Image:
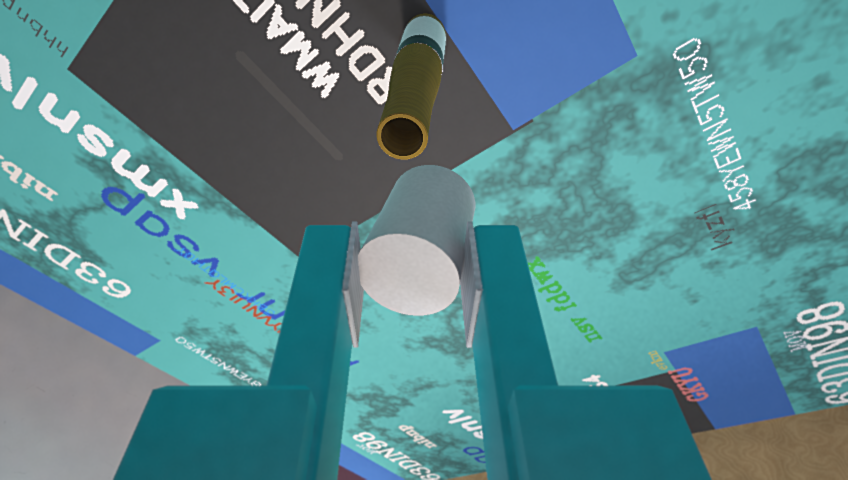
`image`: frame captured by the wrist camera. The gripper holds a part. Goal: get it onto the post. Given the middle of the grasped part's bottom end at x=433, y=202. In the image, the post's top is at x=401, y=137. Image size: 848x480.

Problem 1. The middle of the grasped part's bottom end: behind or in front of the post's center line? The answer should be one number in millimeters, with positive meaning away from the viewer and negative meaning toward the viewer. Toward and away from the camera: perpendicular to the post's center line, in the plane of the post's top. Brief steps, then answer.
Leading end at x=433, y=202, post at x=401, y=137
Gap along the axis ≈ 20.9 mm
Pushed straight on, it lands at x=437, y=155
Its miss has a component of 11.7 px away from the viewer
Scale that way ≈ 3.4 px/mm
Offset = 11.7 / 3.4 = 3.4 mm
So: 3.4
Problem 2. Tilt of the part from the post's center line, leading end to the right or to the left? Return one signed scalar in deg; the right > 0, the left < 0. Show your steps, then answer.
Leading end at x=433, y=202
20 mm back along its center line: x=413, y=256
If it were straight, that would be at x=427, y=264
The difference has a component of 14.4 px to the left
At about 5.18 px/mm, that's 14.4 / 5.18 = 2.8 mm
Its tail end leans asin(2.8 / 20) = 8° that way, so its leading end points to the right
So: 8
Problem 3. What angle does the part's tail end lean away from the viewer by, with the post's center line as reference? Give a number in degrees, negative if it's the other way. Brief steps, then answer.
Leading end at x=433, y=202
20 mm back along its center line: x=413, y=256
If it were straight, that would be at x=427, y=264
The difference has a component of 5.0 px toward the viewer
At about 3.69 px/mm, that's 5.0 / 3.69 = 1.4 mm
Its tail end leans asin(1.4 / 20) = 4° that way, so its leading end points away from the viewer
So: -4
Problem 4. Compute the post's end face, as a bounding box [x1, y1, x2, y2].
[376, 113, 427, 159]
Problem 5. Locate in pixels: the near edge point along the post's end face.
x=405, y=113
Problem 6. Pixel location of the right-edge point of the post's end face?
x=427, y=141
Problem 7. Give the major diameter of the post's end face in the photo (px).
52 px
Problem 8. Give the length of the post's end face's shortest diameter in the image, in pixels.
46 px
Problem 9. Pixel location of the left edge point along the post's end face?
x=376, y=133
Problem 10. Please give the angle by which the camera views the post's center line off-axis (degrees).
29°
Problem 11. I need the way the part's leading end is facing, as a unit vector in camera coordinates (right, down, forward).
[0.22, -0.59, 0.78]
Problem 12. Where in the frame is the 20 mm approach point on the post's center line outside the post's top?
x=392, y=181
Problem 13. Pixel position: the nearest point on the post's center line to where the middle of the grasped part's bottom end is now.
x=391, y=183
